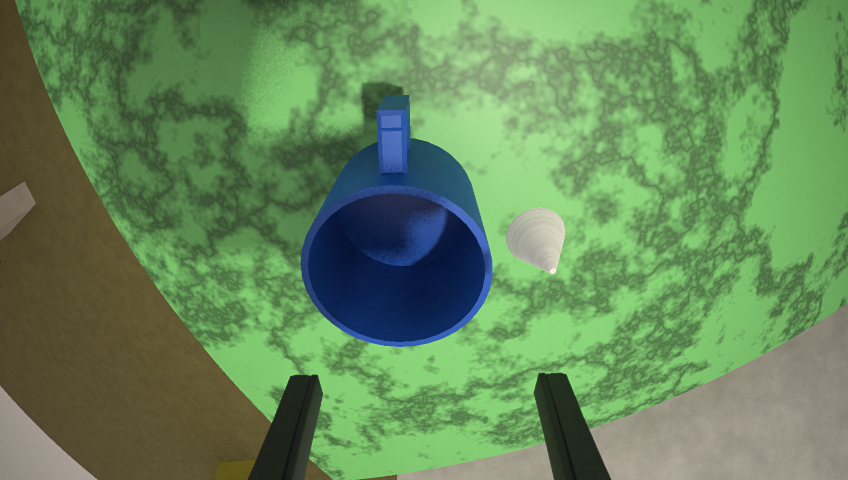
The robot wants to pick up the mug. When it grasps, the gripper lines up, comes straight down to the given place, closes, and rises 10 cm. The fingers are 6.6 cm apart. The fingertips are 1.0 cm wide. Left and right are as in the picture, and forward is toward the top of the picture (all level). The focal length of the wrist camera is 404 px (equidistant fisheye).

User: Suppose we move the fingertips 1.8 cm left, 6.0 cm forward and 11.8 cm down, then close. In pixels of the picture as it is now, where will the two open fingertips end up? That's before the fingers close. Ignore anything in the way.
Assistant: [325, 109] and [458, 105]

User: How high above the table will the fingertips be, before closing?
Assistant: 2.6 cm

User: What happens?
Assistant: It's held firmly, and lifts cleanly.
